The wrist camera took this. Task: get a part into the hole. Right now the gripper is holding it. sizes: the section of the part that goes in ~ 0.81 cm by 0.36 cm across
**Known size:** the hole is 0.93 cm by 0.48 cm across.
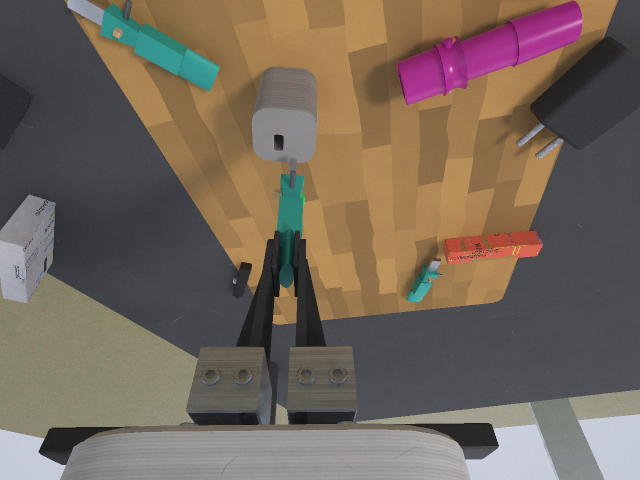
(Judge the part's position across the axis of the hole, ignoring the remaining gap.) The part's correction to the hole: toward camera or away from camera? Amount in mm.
Toward camera, 7 mm.
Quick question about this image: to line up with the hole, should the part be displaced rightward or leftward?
It should be displaced leftward.
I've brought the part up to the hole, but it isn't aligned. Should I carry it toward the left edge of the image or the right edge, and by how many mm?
The left edge, 8 mm
